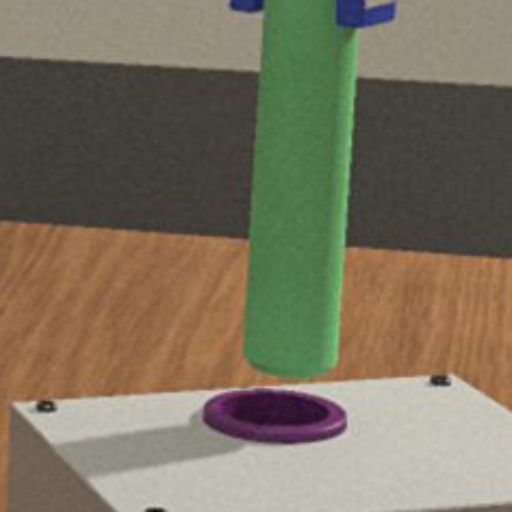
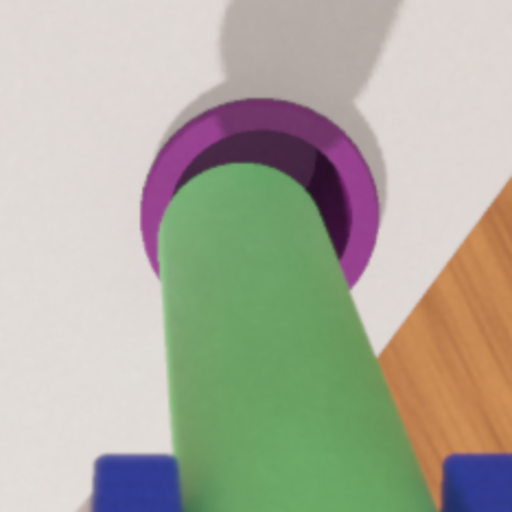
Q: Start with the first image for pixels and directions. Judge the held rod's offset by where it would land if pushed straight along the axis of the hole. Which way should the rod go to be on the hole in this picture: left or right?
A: left
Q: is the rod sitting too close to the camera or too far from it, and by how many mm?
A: too close to the camera, 1.7 mm
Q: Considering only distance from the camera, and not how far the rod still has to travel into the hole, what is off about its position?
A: It is too close to the camera
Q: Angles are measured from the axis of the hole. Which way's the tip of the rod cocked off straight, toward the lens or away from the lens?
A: Toward
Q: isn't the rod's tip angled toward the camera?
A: yes
